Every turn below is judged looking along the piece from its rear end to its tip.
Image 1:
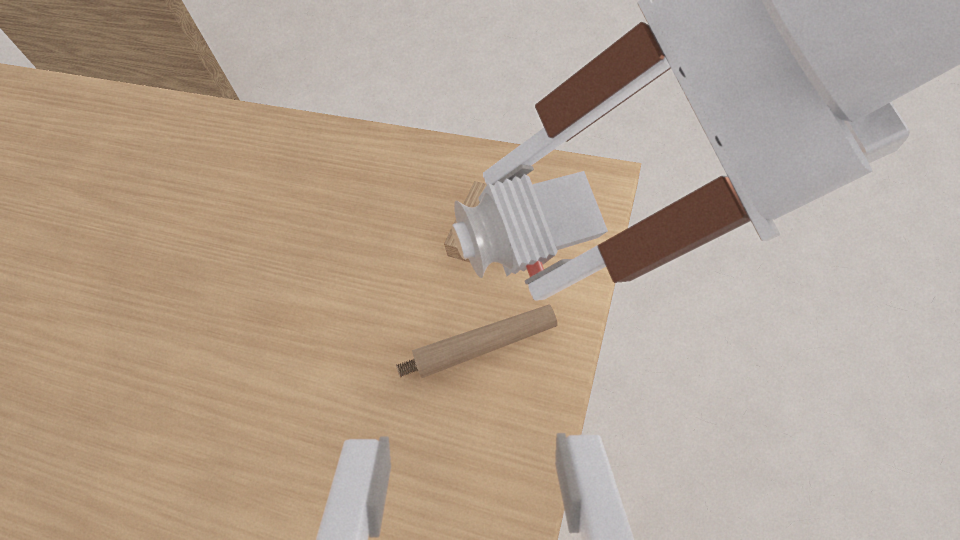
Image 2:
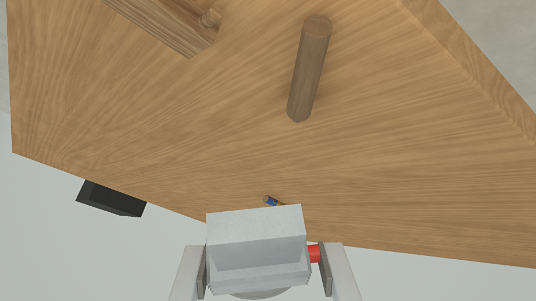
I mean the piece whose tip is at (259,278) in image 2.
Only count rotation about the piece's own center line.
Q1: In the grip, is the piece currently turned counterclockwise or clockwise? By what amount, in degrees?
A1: 5.3 deg counterclockwise
